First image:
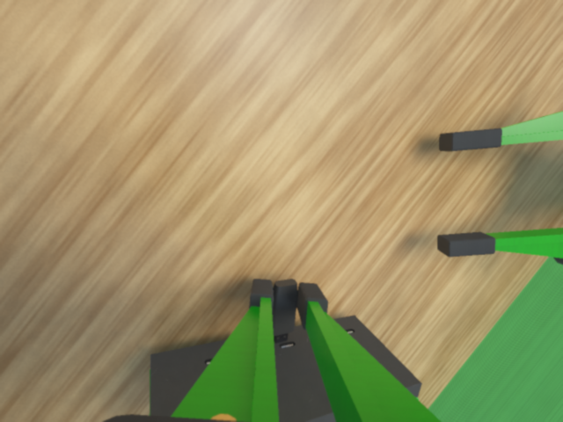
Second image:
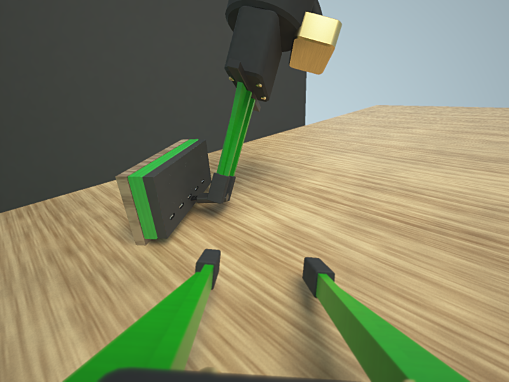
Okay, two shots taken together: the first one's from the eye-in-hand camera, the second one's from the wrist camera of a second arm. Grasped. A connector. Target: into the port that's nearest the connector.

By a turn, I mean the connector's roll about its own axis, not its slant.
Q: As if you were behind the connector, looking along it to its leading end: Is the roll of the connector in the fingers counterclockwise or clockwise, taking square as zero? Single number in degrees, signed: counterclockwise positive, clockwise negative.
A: 21

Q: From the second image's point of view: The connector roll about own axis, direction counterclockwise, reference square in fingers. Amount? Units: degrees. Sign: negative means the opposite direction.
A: 21

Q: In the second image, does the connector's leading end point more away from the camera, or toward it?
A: away

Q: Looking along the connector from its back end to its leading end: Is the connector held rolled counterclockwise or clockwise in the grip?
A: counterclockwise

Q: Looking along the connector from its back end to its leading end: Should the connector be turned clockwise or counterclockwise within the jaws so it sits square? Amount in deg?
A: clockwise, 21°
